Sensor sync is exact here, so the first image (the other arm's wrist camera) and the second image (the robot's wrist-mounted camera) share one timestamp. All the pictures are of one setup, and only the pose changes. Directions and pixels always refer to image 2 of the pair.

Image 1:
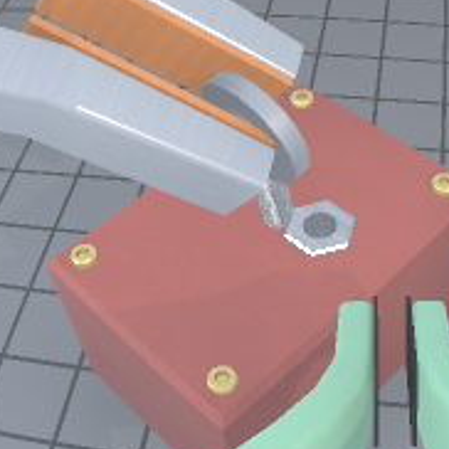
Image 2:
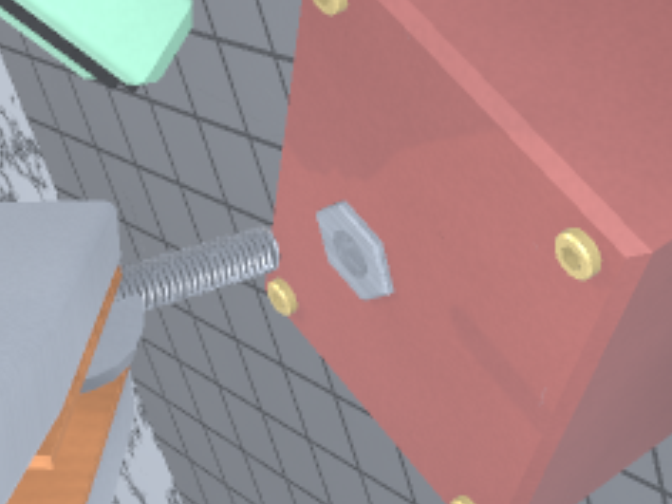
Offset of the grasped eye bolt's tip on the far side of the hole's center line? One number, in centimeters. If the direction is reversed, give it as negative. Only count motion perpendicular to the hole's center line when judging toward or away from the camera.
-0.87
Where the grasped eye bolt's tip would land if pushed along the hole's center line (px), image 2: [356, 197]

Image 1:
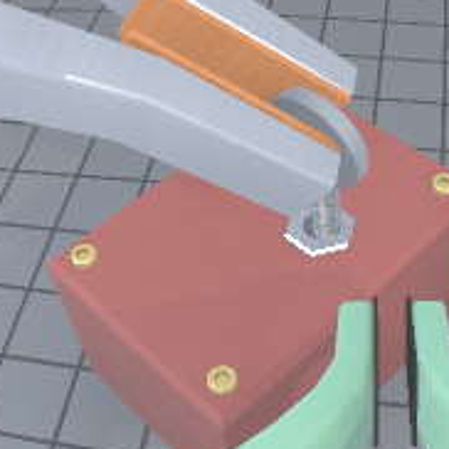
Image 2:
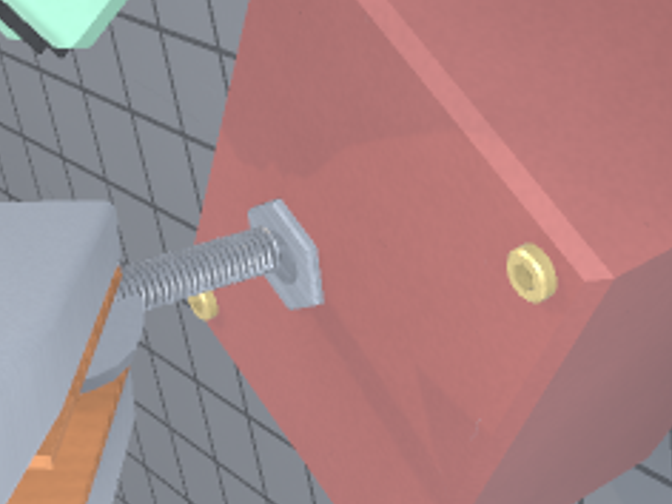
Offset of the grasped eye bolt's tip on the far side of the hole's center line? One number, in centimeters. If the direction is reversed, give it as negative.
+0.08
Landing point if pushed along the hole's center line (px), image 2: [271, 246]
